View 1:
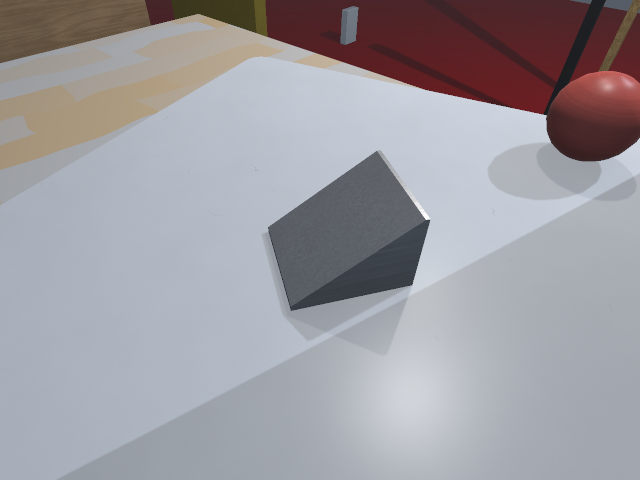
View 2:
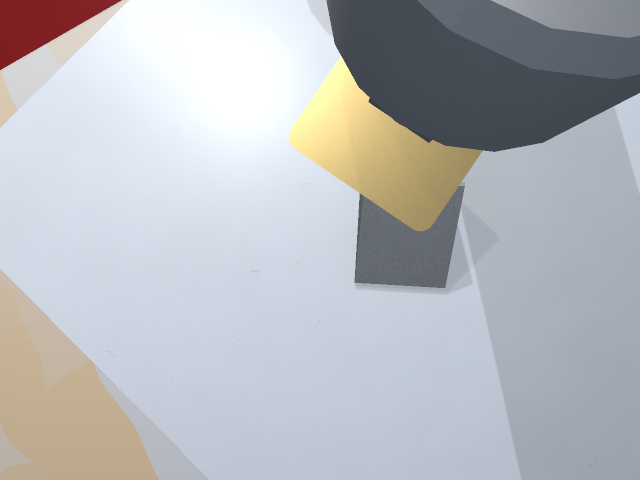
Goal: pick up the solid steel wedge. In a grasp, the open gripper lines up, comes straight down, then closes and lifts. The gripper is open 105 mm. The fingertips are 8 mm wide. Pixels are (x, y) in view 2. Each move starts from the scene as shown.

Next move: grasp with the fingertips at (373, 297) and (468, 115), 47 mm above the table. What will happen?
The fingers miss it, and close on air.

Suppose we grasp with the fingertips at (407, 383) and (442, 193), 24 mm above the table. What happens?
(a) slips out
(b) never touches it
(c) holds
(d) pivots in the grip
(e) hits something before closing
e
